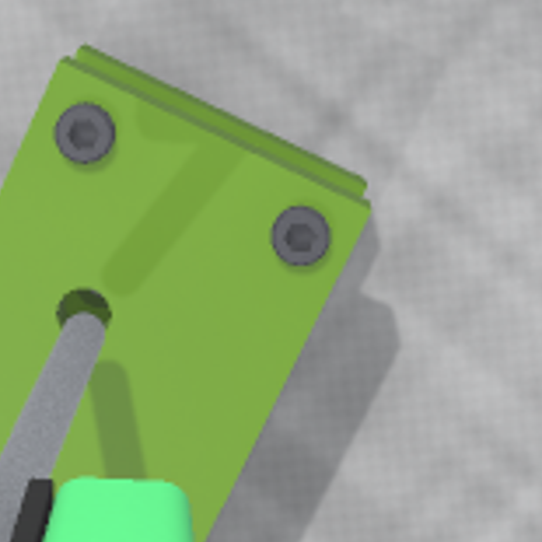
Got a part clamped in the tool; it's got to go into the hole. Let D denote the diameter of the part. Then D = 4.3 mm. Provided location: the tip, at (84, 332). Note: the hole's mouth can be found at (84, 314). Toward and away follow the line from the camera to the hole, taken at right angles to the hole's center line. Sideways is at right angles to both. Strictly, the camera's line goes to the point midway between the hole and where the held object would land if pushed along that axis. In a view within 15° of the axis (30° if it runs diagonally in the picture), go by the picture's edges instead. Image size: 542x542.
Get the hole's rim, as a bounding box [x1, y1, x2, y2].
[56, 288, 111, 341]
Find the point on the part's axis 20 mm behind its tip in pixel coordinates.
(53, 401)
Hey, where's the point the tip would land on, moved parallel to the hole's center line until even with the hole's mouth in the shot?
(94, 313)
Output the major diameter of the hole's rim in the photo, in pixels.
55
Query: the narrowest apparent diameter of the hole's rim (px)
52
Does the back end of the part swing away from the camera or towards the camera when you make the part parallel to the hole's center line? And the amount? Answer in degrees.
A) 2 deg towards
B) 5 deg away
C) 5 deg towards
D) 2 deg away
A
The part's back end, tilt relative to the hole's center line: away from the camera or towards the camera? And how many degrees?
2 deg away
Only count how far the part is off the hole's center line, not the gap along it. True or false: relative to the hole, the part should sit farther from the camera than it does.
True
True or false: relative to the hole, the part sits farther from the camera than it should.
False
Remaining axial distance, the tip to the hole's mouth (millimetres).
8 mm
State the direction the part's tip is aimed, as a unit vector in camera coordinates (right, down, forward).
[0.02, -0.23, 0.97]
